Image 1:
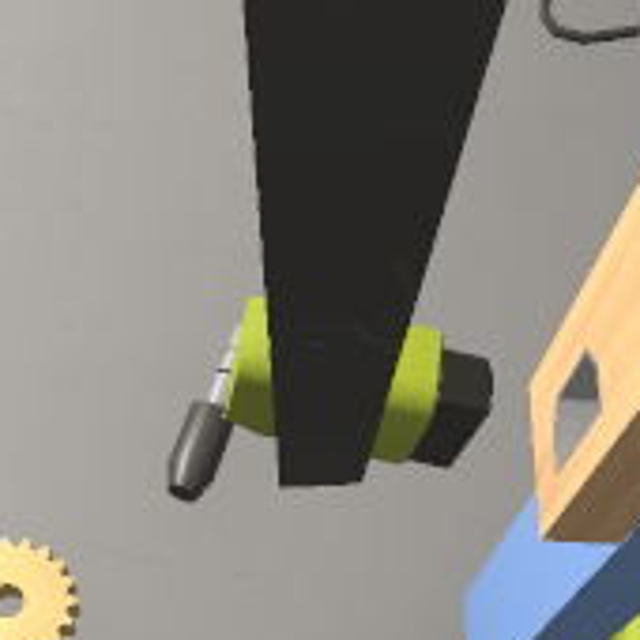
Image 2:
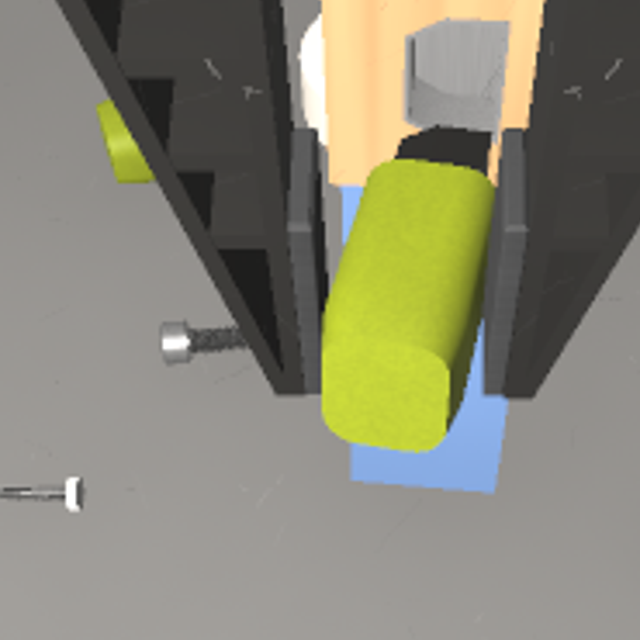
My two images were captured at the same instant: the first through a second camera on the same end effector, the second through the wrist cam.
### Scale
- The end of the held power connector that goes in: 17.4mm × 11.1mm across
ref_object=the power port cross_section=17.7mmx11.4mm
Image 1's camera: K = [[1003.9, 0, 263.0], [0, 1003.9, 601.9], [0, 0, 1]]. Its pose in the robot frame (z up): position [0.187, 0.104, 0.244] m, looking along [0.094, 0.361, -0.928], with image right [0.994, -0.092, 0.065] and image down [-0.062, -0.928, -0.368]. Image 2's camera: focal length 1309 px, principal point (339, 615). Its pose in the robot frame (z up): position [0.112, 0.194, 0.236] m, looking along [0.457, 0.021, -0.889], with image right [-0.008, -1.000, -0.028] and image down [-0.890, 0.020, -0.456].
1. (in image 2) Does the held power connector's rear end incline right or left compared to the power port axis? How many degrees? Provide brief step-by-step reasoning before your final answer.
Tip at (442, 184)
30 mm back along its center line: (396, 353)
If it were straight, that would be at (420, 376)
The difference has a component of 26.4 px left
At about 8.74 px/mm, that's 26.4 / 8.74 = 3.0 mm
Its rear end leans asin(3.0 / 30) = 6° that way, so its tip points right
Answer: Left, 6°
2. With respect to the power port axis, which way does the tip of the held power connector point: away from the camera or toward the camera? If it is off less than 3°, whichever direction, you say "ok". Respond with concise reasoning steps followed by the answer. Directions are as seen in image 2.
Tip at (442, 184)
30 mm back along its center line: (396, 353)
If it were straight, that would be at (420, 376)
The difference has a component of 17.8 px toward the camera
At about 5.47 px/mm, that's 17.8 / 5.47 = 3.3 mm
Its rear end leans asin(3.3 / 30) = 6° that way, so its tip points away from the camera
Answer: Away
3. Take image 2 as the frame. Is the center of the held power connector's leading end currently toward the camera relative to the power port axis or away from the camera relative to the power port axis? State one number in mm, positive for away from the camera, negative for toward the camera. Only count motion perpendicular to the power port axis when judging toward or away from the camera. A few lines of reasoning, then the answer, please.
Image 2: tip at (442, 184), power port at (453, 82)
Image 1: tip at (471, 411), power port at (574, 408)
Let g be the gap along the axis, d the offset away from image 2's camera, and s the offset to the right in image 2
s ≈ 0.1 mm
In image 2 it looks 11.9 mm out along the axis: 0.65 g + 0.76 d = 11.9
In image 1 it looks 15.1 mm out along the axis: 0.95 g + 0.28 d - 0.17 s = 15.1
Solving: g = 15.1 mm, d = 2.7 mm
Answer: 2.7
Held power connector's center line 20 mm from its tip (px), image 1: (345, 383)
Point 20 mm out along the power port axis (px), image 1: (444, 399)
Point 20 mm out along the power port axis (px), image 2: (440, 197)
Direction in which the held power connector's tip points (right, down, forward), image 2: [0.22, -0.81, 0.54]
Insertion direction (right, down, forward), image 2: [0.12, -0.88, 0.45]
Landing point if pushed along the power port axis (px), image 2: (452, 99)
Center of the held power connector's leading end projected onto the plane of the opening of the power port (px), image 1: (568, 417)
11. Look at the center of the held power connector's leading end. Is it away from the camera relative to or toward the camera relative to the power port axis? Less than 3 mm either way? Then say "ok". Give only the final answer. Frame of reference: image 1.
ok
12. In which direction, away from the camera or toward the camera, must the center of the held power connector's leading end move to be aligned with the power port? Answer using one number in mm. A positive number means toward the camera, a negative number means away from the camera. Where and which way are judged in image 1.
2.2
